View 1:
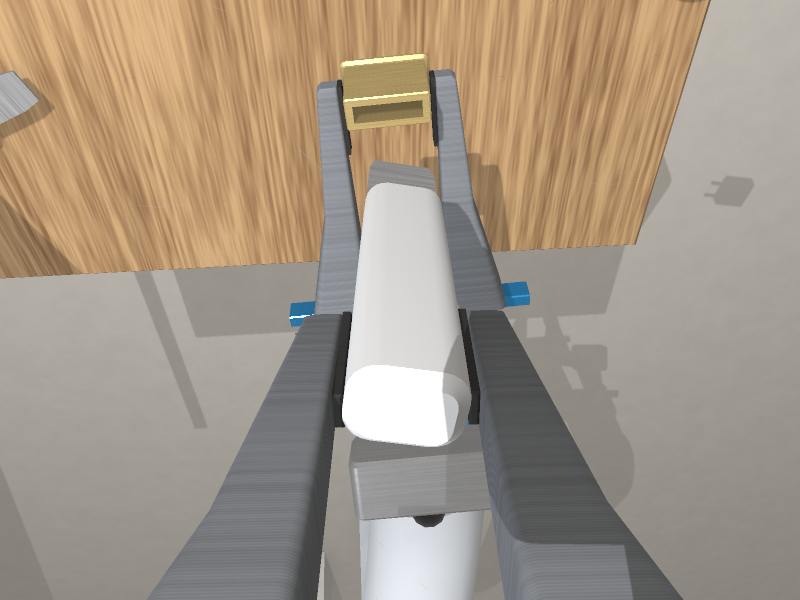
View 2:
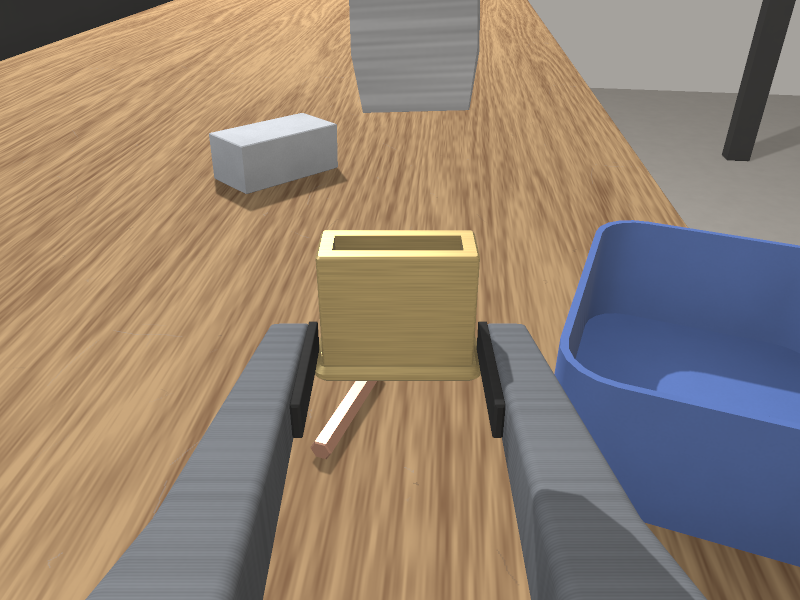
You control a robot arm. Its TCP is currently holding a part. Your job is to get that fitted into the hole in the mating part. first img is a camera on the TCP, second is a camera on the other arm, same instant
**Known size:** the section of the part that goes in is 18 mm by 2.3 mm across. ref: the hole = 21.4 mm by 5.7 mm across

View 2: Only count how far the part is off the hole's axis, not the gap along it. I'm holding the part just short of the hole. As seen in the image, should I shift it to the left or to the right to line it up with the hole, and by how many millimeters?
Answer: To the left, 2.6 mm
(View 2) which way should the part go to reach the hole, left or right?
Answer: left
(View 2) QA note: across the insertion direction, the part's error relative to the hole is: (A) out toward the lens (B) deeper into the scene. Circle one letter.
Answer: A
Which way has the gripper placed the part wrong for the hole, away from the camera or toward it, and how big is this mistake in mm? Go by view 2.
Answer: Toward the camera, 4.4 mm.
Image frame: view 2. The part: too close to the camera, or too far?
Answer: Too close
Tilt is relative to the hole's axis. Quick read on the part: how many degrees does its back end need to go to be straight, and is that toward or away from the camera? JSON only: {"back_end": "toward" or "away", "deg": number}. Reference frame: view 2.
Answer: {"back_end": "toward", "deg": 16}
